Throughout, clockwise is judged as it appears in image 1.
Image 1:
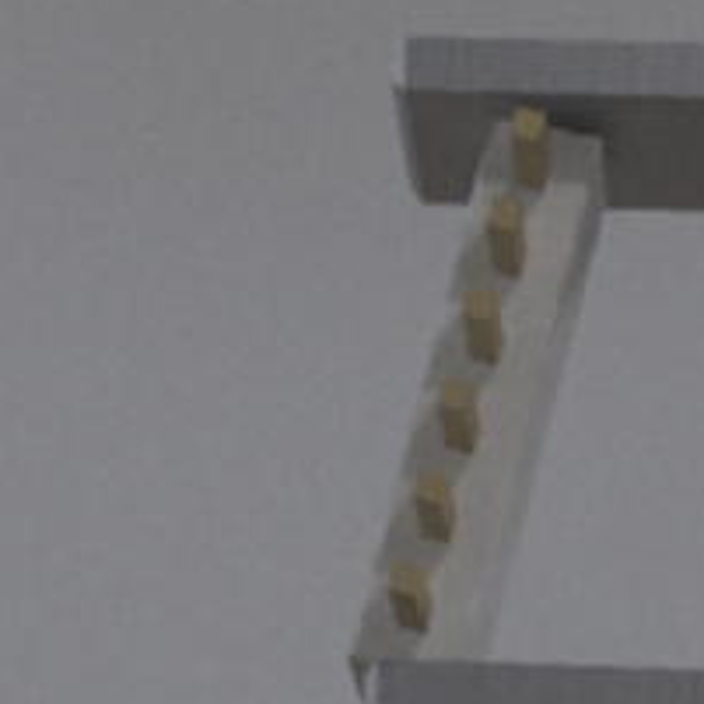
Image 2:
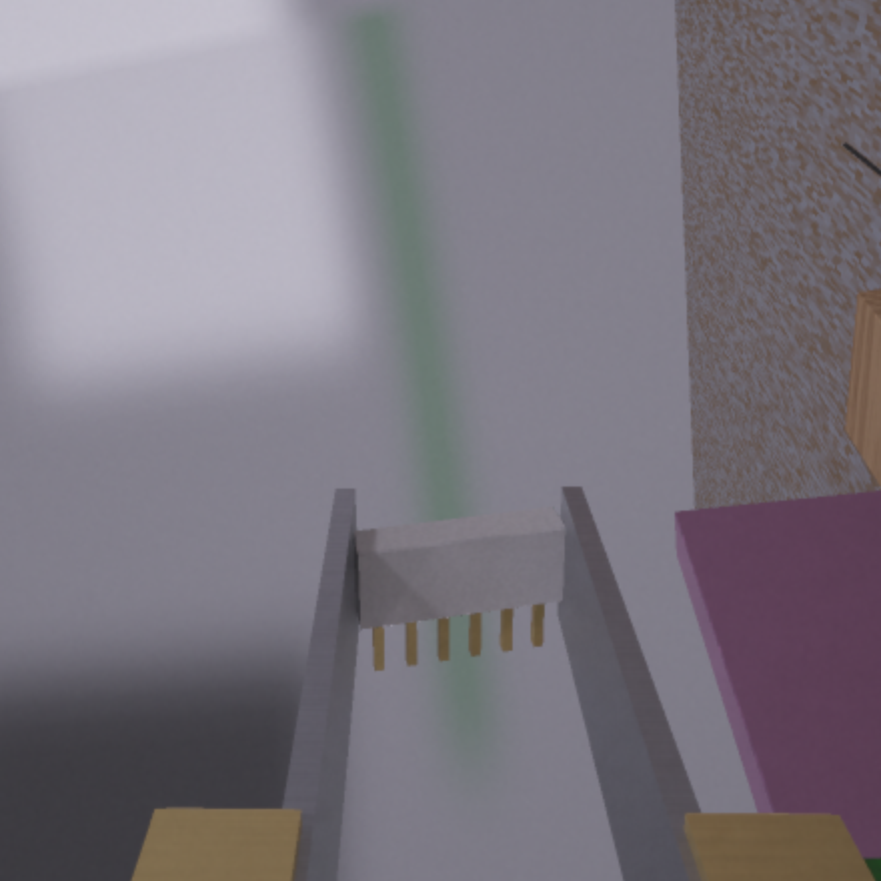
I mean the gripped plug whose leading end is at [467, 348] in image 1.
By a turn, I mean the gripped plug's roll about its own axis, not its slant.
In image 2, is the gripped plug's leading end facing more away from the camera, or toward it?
Away
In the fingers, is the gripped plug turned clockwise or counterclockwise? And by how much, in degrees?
12 degrees clockwise
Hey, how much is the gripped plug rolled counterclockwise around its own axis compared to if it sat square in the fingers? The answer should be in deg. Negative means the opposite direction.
-12
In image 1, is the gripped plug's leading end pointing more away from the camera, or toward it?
Toward
